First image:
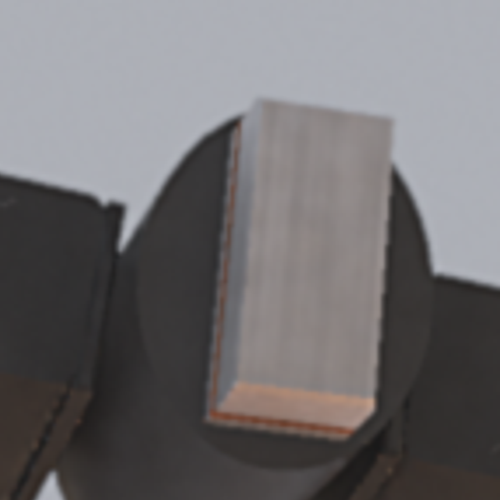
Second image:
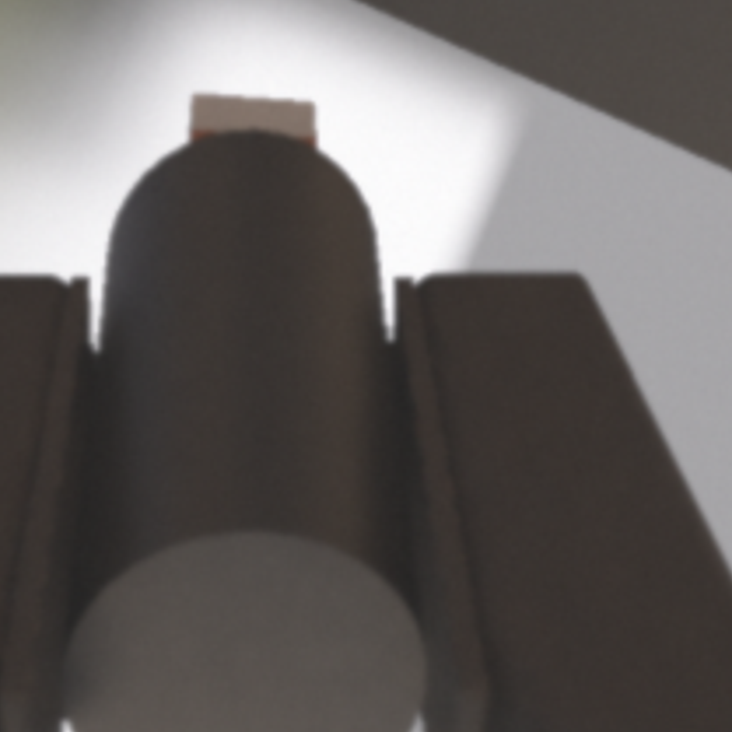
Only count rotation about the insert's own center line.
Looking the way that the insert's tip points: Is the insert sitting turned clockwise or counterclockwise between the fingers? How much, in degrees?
clockwise, 5°
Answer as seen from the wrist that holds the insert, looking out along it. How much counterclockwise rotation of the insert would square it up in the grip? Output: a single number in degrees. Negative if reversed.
+5
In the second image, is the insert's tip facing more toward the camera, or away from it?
away
